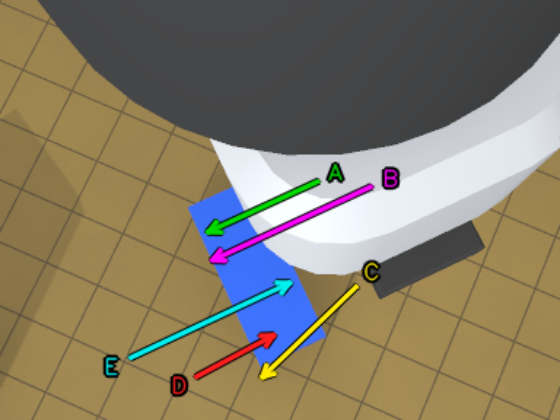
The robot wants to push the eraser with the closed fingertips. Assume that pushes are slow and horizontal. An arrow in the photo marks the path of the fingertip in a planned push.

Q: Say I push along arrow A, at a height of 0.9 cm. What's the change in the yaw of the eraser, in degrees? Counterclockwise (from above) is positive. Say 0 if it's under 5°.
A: 36

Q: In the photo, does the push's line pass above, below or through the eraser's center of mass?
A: Above it
